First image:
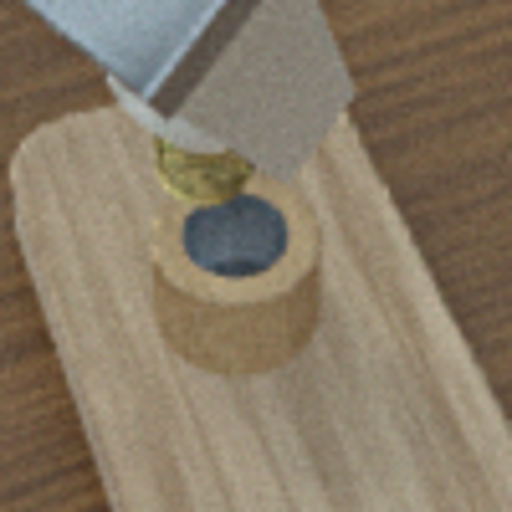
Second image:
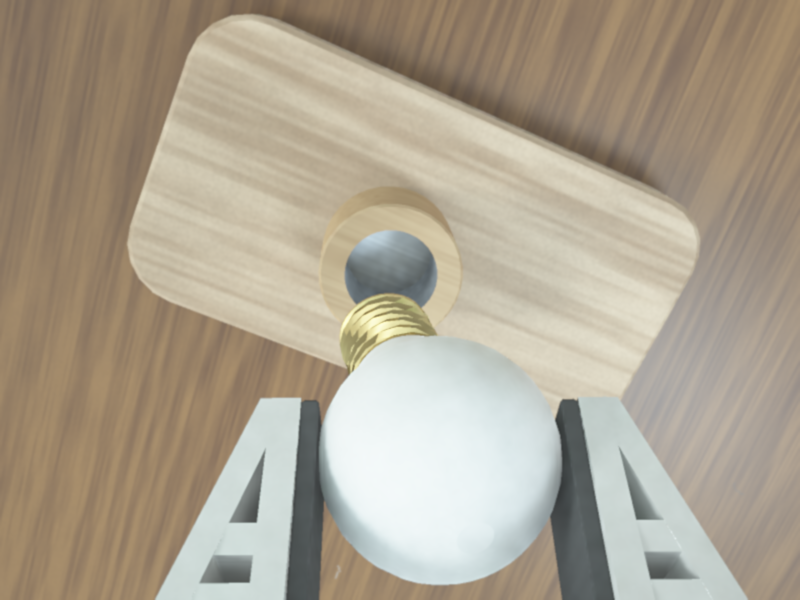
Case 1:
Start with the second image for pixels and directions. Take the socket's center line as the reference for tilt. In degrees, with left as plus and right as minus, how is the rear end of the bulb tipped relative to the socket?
-10°
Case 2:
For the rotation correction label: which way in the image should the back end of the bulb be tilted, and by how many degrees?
Left, 10°
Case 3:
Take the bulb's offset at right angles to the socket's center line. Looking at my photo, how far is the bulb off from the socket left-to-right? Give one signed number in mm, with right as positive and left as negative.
-1.9 mm
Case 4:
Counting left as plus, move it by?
-1.9 mm
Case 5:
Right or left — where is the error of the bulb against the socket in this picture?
Left
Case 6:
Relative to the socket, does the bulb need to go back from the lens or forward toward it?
Forward toward the lens, 3.8 mm.
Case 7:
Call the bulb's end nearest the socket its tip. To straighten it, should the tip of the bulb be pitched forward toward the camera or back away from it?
The tip should be pitched back away from the camera.
